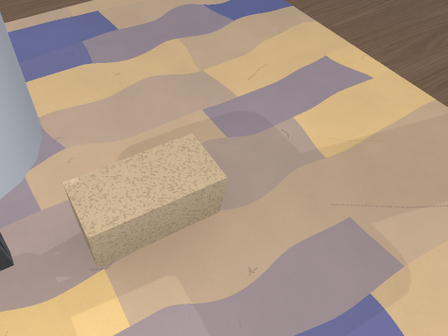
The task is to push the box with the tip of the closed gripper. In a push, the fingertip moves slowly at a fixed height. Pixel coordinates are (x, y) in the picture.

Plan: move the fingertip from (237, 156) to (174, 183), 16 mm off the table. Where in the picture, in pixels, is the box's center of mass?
(146, 198)

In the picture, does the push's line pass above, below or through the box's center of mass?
Through it

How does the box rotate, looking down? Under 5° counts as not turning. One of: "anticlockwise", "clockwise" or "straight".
straight
